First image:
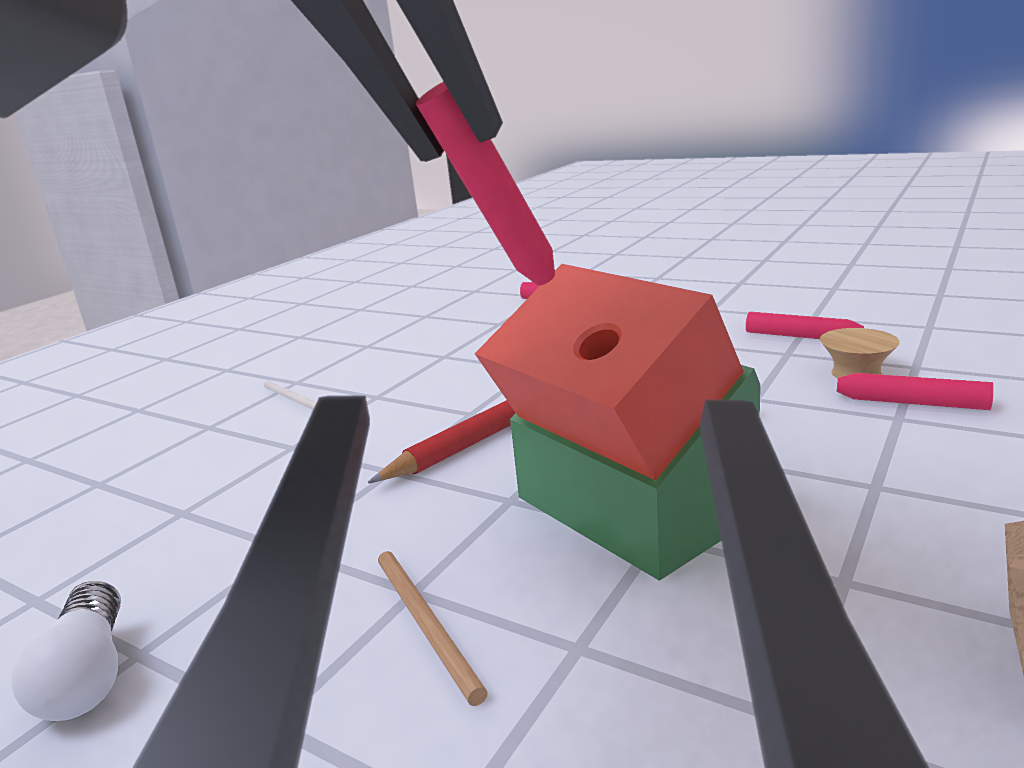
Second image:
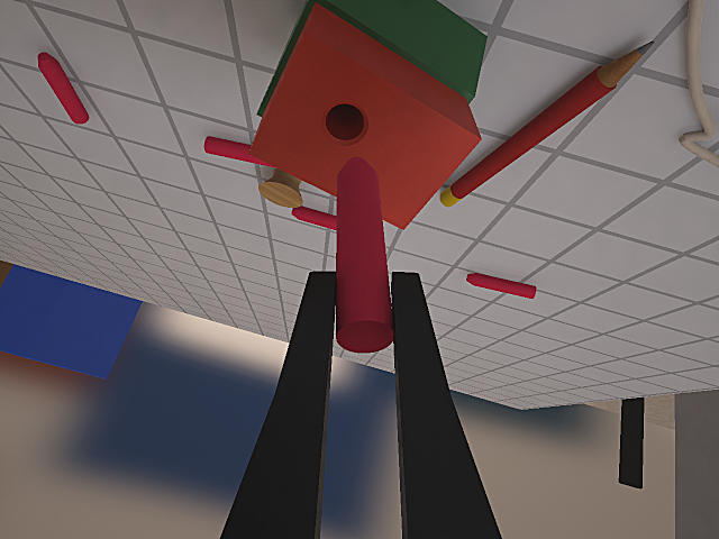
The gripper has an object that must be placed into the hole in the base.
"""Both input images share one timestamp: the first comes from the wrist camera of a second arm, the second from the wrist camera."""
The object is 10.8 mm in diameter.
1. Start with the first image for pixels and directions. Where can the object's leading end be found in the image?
(545, 278)
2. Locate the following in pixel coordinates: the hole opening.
(597, 341)
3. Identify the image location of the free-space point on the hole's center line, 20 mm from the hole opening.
(567, 287)
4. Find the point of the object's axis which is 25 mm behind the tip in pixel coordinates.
(498, 198)
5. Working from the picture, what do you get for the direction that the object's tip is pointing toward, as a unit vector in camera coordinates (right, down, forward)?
[0.48, 0.71, 0.52]
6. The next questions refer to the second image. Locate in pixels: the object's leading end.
(356, 166)
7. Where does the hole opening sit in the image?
(344, 124)
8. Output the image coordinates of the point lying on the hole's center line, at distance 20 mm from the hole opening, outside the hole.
(341, 158)
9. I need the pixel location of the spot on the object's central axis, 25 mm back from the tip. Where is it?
(359, 230)
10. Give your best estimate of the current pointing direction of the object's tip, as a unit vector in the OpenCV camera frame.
[-0.02, -0.73, 0.68]
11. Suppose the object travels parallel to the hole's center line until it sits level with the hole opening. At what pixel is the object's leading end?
(358, 123)
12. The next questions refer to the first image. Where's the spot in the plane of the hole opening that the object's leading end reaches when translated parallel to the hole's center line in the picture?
(583, 344)
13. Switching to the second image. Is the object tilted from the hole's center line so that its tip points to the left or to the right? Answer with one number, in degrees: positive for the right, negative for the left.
-3
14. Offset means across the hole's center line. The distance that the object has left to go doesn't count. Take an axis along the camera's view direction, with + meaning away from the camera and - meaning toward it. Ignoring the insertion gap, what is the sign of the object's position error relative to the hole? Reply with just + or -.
-
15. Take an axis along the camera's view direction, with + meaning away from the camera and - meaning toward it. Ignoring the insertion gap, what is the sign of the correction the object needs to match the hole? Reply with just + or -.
+
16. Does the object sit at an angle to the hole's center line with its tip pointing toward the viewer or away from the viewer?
Toward
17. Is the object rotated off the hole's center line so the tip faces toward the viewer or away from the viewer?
Toward
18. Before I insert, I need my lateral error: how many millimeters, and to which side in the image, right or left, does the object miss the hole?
4.1 mm, right
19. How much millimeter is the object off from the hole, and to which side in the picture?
4.1 mm to the right
